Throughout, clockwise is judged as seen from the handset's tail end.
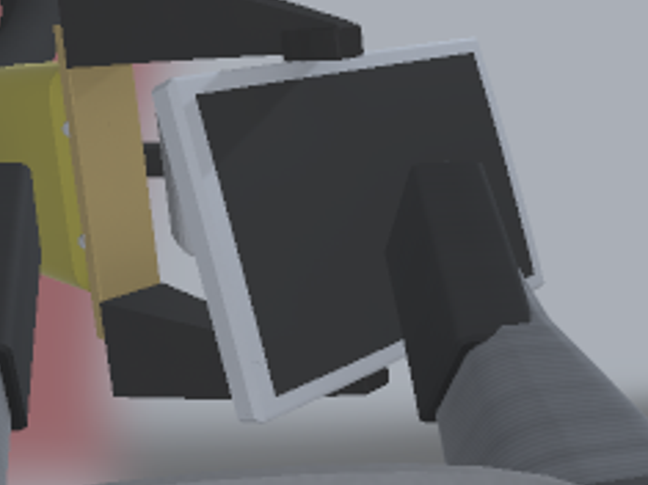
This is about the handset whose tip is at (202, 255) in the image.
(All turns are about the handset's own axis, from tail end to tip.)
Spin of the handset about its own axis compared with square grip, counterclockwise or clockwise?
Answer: clockwise
